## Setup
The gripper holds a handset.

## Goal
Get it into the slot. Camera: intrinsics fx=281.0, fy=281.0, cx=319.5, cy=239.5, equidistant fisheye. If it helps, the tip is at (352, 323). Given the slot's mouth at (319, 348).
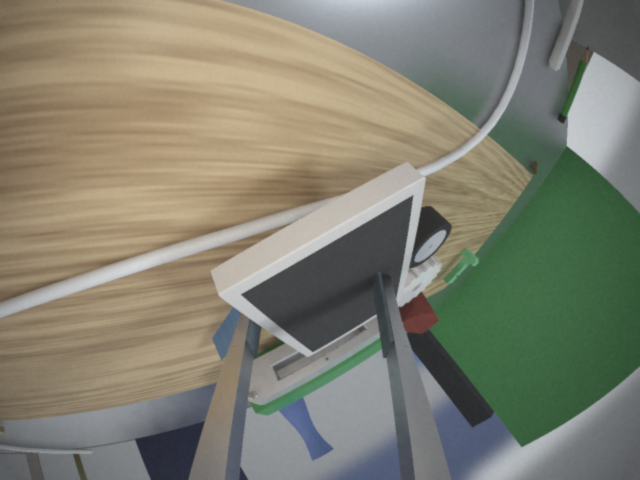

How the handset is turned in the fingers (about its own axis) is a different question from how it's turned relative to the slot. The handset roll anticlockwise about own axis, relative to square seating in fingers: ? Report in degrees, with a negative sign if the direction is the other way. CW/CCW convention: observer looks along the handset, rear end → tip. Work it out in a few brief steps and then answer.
Across its tip, its midline runs from (305, 350) to (396, 295)
Square in the fingers, that would run from (299, 326) to (405, 319)
So it's rolled about 29° anticlockwise
Answer: 29

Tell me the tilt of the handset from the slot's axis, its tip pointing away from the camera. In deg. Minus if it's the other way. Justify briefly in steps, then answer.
Tip at (352, 323)
50 mm back along its center line: (343, 295)
If it were straight, that would be at (359, 284)
The difference has a component of 10.8 px nearer to the camera
At about 1.99 px/mm, that's 10.8 / 1.99 = 5.4 mm
Its rear end leans asin(5.4 / 50) = 6° that way, so its tip points further from the camera
Answer: 6

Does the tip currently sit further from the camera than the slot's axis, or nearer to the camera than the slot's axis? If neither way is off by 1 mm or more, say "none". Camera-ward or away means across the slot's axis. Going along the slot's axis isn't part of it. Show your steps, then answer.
Tip at (352, 323), slot at (319, 348)
Gap along the axis ≈ 20.7 mm
Pushed straight in, it lands at (349, 334)
Its miss has a component of 15.7 px further from the camera
Scale that way ≈ 1.42 px/mm
Offset = 15.7 / 1.42 = 11.1 mm
Answer: further

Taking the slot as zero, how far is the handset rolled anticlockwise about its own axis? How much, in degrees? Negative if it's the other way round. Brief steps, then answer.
Across its tip, its midline runs from (305, 350) to (396, 295)
Matched to the slot, that would run from (306, 352) to (394, 293)
So it's rolled about 3° clockwise
Answer: -3
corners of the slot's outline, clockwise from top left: (271, 366), (358, 317), (366, 328), (278, 379)
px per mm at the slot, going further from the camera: 1.4
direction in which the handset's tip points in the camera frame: [0.18, 0.52, 0.84]
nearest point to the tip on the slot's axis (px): (318, 338)
